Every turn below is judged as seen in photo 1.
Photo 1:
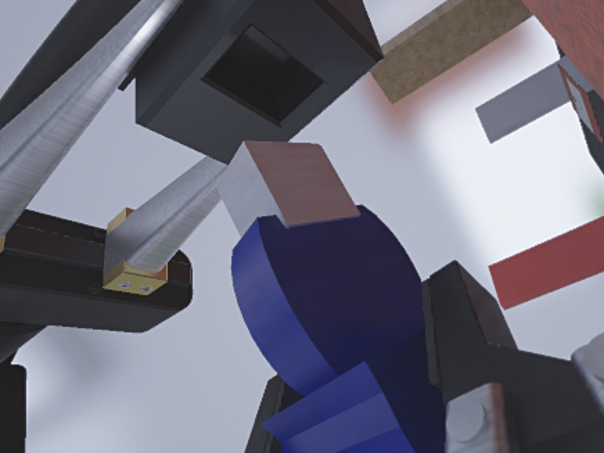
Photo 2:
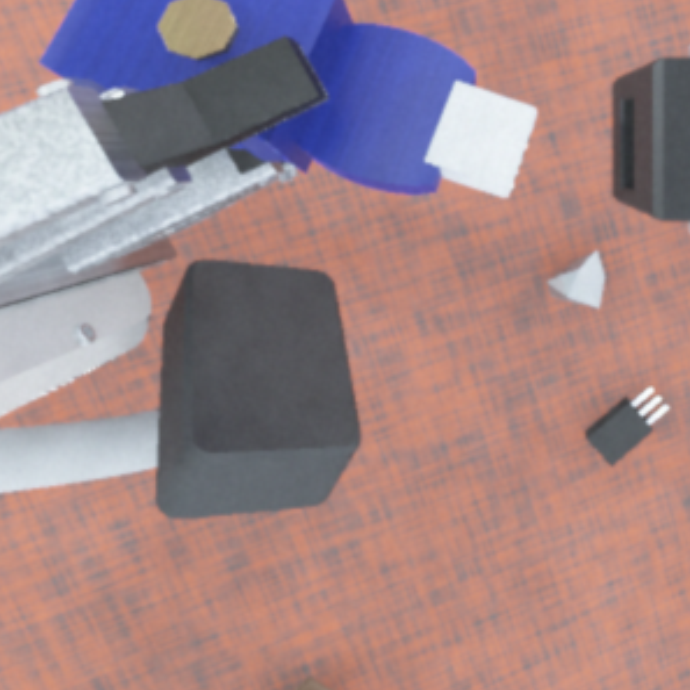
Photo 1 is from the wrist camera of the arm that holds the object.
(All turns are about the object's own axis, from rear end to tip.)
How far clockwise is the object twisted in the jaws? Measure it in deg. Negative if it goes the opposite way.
-13
